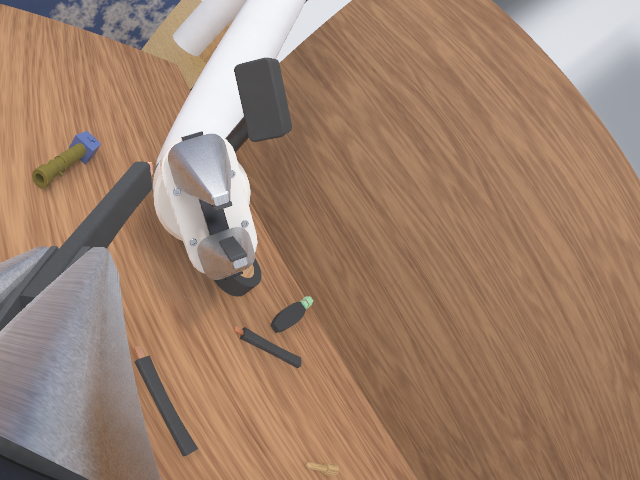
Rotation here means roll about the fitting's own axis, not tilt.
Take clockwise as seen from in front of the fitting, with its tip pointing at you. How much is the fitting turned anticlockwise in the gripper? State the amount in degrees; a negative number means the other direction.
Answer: 7
